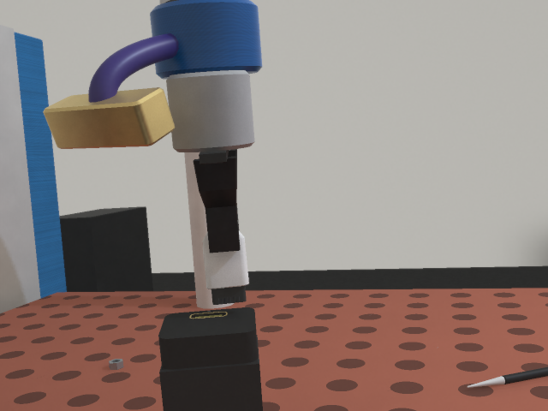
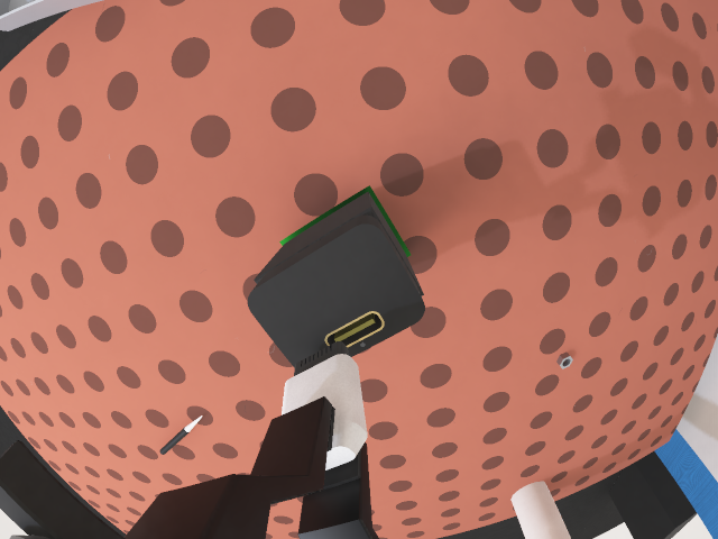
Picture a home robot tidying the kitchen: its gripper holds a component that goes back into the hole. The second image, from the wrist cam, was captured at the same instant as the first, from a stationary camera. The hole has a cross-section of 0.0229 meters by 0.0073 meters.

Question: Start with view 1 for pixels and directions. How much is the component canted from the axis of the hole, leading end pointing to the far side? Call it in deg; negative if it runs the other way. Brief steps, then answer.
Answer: If it were straight, the component would be seen about 71° from end-on
It's seen about 79° from end-on
Its back end leans 79 - 71 = 8° to the far side, so its leading end points to the near side
Final answer: -8
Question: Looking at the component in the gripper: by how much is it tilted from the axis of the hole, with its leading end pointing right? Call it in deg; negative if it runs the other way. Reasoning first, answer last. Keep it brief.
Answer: Leading end at (229, 302)
30 mm back along its center line: (225, 257)
If it were straight, that would be at (226, 258)
The difference has a component of 0.8 px left
At about 1.54 px/mm, that's 0.8 / 1.54 = 0.5 mm
Its back end leans asin(0.5 / 30) = 1° that way, so its leading end points right
Final answer: 1
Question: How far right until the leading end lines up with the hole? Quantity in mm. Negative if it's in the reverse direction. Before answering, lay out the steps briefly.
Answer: Leading end at (229, 302), hole at (208, 315)
Gap along the axis ≈ 7.7 mm
Pushed straight in, it lands at (230, 313)
Its miss has a component of 22.0 px right
Scale that way ≈ 1.52 px/mm
Offset = 22.0 / 1.52 = 14.5 mm
Final answer: -14.5
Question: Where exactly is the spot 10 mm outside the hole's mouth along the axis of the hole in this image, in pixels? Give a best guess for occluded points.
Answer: (207, 300)
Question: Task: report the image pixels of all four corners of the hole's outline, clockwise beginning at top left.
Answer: (191, 314), (226, 311), (225, 315), (190, 318)
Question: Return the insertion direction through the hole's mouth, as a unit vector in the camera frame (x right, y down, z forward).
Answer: [0.06, 0.98, 0.18]
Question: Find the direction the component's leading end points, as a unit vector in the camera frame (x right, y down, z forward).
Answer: [0.10, 0.99, 0.04]
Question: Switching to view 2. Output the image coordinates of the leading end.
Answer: (320, 357)
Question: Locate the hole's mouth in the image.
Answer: (354, 332)
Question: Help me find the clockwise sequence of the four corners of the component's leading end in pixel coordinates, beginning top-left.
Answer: (292, 364), (340, 338), (350, 350), (302, 375)
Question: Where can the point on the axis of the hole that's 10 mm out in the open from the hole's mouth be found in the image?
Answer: (353, 345)
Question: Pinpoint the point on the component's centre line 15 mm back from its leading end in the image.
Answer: (320, 384)
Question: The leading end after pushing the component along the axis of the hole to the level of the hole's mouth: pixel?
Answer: (322, 347)
